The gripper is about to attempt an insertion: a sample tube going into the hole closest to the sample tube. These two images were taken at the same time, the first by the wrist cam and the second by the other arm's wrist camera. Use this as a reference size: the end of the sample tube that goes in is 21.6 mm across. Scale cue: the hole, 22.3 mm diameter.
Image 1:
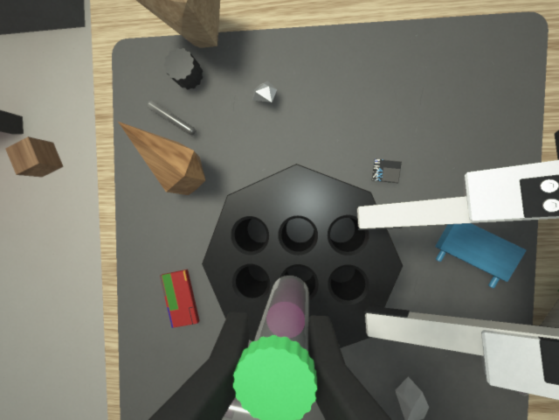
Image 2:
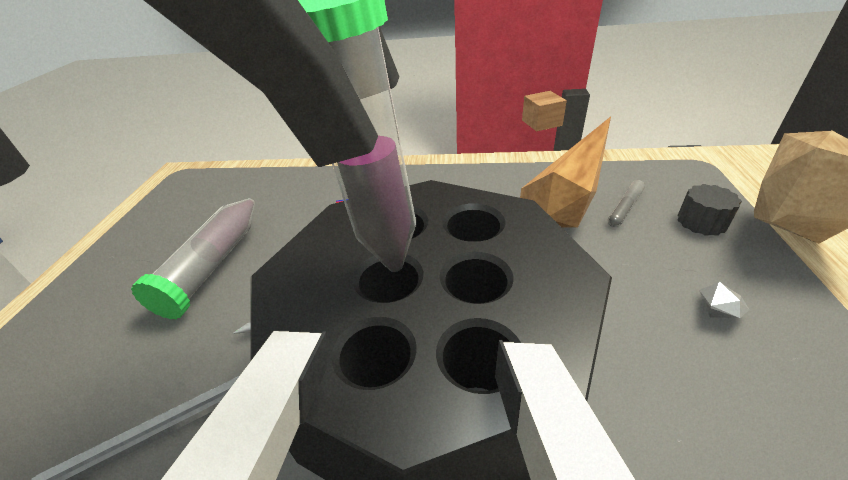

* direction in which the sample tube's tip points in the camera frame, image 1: [0.11, -0.12, 0.99]
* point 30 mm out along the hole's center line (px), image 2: [376, 209]
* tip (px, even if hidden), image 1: [292, 280]
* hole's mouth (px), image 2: [388, 275]
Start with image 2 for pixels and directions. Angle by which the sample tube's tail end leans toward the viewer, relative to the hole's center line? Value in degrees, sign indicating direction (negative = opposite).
-1.2
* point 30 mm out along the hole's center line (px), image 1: [296, 301]
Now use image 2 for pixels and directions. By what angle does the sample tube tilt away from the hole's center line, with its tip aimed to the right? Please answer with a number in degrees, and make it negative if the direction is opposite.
4.2
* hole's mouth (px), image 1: [298, 283]
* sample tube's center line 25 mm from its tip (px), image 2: [381, 213]
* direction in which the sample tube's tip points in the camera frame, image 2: [0.16, 0.76, 0.63]
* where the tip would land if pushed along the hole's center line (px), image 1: [292, 280]
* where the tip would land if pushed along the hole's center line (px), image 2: [395, 268]
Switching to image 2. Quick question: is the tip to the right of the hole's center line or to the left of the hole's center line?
right
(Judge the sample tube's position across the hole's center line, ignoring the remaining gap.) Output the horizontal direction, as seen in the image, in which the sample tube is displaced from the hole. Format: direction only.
right
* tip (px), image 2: [395, 266]
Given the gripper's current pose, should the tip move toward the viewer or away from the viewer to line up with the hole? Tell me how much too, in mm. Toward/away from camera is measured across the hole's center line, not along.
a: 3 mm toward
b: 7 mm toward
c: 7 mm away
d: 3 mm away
a
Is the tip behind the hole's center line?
yes
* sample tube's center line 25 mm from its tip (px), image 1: [289, 297]
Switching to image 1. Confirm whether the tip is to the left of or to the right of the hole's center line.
left
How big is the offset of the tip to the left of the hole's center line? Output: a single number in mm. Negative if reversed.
4
